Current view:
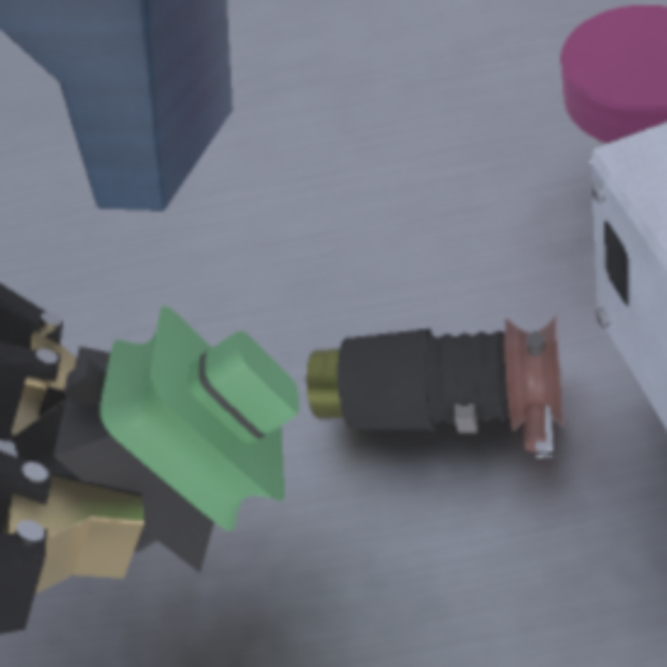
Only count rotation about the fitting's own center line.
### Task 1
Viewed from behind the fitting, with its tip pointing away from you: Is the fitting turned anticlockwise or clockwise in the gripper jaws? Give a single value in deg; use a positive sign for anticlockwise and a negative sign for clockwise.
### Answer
+1
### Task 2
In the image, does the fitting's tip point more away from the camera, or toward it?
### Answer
toward
